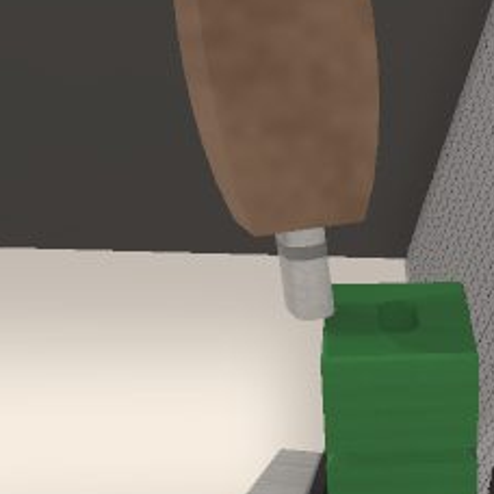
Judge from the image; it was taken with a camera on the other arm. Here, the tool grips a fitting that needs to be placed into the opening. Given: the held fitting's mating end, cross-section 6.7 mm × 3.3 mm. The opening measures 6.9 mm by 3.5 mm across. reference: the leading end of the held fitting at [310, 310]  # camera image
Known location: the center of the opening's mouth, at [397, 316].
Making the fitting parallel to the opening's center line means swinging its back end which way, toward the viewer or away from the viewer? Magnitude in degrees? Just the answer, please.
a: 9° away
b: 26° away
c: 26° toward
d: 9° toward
d
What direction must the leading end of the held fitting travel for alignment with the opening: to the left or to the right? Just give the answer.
Right
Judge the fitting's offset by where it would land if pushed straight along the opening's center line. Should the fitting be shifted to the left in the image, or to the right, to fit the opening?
It should be shifted to the right.
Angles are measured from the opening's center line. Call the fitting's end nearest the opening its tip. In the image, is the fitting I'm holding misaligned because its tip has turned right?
Yes
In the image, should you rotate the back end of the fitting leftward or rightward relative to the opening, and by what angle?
Rightward, 4°
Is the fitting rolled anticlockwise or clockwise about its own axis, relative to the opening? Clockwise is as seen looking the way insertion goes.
Anticlockwise
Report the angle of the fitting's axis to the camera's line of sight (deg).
76
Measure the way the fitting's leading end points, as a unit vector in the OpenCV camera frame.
[0.07, 0.95, 0.32]
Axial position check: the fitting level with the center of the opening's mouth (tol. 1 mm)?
Yes
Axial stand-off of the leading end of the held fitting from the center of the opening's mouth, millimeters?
0.7 mm
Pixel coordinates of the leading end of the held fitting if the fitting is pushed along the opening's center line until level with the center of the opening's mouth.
[310, 318]
